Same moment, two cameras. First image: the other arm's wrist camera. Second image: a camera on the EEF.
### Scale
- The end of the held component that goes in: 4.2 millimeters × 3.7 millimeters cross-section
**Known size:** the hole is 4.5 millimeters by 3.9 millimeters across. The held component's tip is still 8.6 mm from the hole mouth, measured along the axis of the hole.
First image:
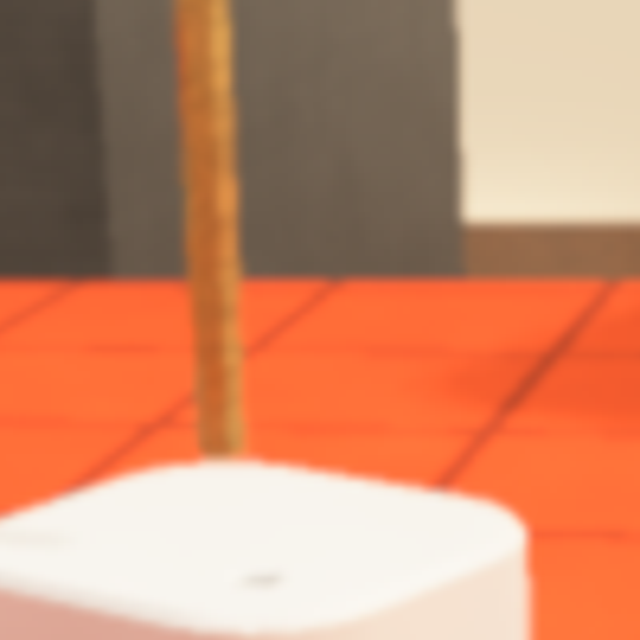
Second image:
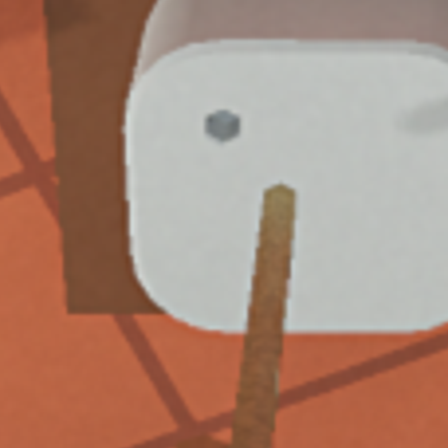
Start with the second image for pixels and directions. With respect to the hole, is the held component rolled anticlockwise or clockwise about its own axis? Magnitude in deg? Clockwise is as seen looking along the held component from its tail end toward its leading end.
Can't tell exactly from this view: probably between 21° clockwise and 8° anticlockwise. I'd look again from closer, or from another side.
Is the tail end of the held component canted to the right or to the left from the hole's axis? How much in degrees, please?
Left, 1°
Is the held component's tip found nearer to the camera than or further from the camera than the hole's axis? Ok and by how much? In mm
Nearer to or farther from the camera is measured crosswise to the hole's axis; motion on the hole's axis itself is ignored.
Further, 3 mm
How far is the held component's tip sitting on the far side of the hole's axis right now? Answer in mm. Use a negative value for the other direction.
3
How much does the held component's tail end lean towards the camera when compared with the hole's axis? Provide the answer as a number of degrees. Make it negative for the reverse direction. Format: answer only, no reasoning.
0
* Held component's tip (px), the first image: [221, 454]
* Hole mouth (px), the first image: [256, 578]
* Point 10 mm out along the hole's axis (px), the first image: [249, 459]
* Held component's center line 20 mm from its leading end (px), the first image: [211, 216]
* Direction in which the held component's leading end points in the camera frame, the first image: [0.05, 0.94, 0.33]
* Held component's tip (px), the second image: [280, 197]
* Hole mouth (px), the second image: [223, 127]
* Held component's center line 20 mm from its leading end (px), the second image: [268, 299]
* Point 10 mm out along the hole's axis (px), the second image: [217, 171]
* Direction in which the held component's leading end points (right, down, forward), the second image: [0.02, -0.41, 0.91]
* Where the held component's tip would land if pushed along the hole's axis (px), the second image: [283, 159]
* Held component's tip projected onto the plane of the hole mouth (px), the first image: [226, 553]
